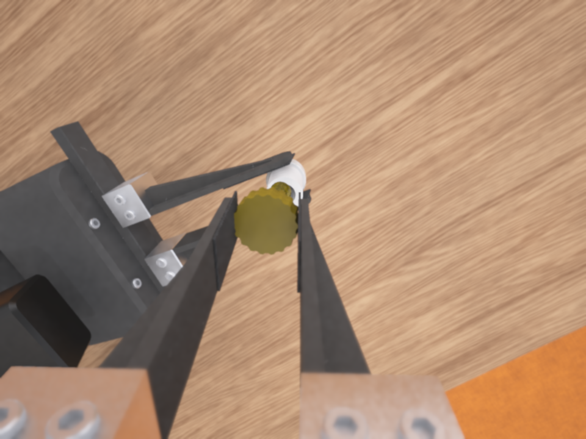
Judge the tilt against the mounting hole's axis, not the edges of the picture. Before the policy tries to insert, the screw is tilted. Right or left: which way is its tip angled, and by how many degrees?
Right, 6 degrees
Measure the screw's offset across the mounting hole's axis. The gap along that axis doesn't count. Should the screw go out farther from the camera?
Yes
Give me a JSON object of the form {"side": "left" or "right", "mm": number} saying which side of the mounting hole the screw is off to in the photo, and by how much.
{"side": "left", "mm": 1.5}
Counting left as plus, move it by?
-1.5 mm
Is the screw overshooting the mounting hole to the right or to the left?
left
